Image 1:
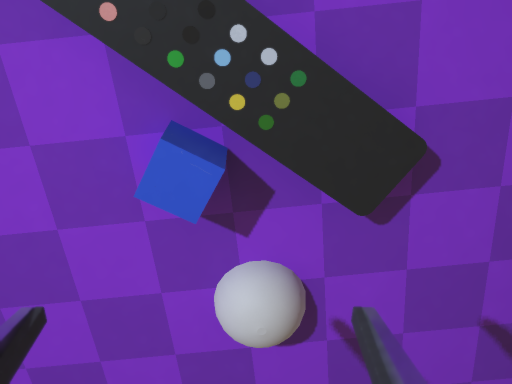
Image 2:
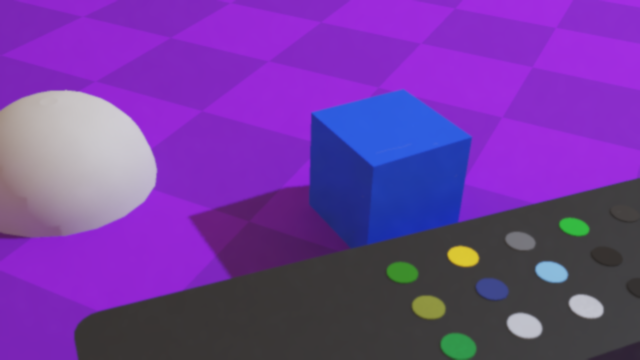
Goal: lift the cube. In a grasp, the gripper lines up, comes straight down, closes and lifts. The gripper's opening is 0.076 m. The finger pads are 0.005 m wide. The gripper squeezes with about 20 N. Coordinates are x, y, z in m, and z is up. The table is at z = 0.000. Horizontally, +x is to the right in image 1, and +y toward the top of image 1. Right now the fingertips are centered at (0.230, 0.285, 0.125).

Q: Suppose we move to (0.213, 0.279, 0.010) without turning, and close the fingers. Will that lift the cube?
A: Yes

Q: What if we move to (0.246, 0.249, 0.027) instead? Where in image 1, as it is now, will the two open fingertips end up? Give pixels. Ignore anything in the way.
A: (178, 237) and (332, 238)

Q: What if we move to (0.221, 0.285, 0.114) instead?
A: (32, 286) and (312, 287)

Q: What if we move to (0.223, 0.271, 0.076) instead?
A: (91, 253) and (299, 254)

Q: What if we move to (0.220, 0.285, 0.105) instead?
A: (43, 266) and (304, 267)
